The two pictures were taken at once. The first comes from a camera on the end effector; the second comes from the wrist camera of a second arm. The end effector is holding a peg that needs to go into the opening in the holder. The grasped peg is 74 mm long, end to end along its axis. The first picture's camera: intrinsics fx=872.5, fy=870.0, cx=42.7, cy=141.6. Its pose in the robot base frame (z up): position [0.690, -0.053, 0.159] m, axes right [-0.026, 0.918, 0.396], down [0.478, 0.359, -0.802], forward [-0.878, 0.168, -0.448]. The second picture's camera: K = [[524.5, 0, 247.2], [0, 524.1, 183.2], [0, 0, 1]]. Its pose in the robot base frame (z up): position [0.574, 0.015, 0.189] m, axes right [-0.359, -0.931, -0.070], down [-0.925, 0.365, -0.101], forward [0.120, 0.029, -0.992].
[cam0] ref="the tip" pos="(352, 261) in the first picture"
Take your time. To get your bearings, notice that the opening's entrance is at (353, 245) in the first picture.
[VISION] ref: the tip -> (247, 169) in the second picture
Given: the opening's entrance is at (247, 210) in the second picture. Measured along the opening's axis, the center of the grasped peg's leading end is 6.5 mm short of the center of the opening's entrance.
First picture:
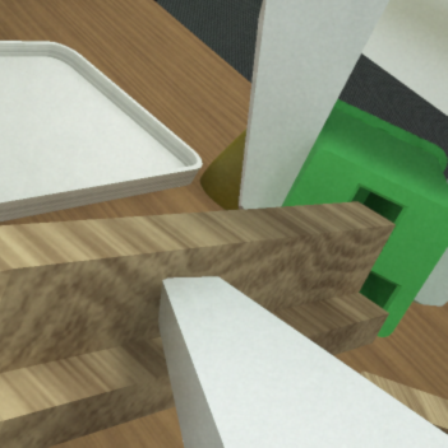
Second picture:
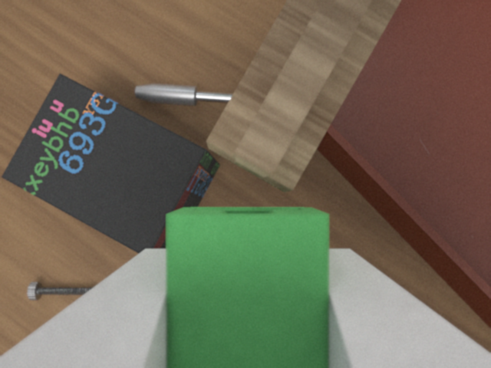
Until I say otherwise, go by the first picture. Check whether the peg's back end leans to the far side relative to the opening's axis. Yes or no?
no
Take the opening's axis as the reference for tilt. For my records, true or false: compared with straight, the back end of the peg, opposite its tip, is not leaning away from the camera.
True
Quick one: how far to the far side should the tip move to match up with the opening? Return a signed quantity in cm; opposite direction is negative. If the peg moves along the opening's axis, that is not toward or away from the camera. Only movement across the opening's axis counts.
0.0
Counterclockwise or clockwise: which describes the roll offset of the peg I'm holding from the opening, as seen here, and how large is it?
Counterclockwise, 2.5°.
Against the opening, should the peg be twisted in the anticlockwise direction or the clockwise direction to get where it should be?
clockwise
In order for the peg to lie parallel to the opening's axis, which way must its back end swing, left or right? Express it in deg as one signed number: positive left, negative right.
-26.1
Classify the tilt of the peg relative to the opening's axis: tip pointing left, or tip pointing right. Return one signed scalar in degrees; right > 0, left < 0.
+26.1
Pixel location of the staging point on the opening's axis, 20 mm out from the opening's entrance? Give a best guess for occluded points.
(354, 296)
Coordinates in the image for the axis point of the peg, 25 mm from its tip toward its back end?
(260, 277)
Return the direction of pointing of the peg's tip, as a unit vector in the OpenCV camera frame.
[0.71, 0.02, 0.70]
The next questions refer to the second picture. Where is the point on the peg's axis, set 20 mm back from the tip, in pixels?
(309, 62)
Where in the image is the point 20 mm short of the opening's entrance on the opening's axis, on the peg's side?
(247, 85)
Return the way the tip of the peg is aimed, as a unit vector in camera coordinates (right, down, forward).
[-0.50, 0.87, -0.01]
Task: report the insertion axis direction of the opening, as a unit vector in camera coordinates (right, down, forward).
[0.00, 1.00, 0.00]
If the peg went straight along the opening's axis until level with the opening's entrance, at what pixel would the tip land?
(247, 210)
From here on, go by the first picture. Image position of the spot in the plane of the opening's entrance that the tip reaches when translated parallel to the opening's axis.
(352, 246)
